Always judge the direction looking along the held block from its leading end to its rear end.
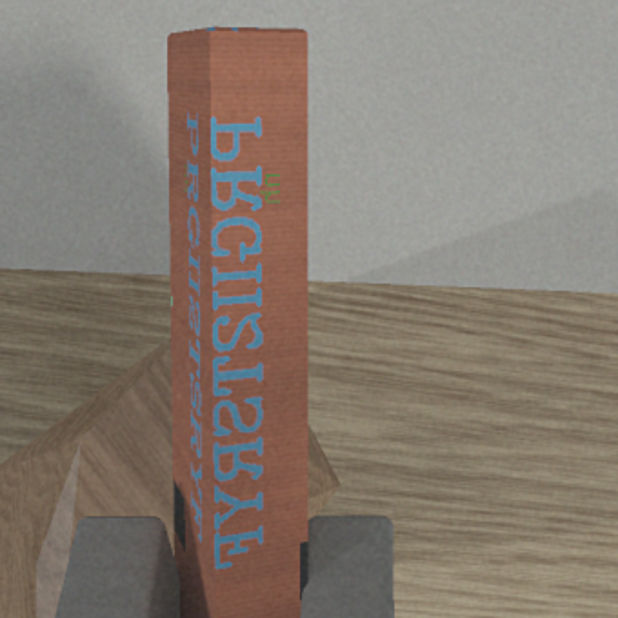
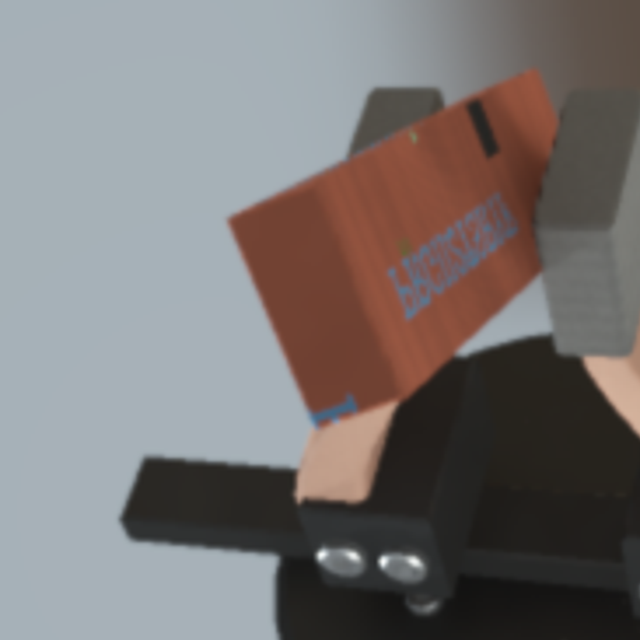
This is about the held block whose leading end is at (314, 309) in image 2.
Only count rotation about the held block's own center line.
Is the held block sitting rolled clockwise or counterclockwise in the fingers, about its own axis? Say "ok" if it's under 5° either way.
counterclockwise
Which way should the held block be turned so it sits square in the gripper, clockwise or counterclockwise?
clockwise
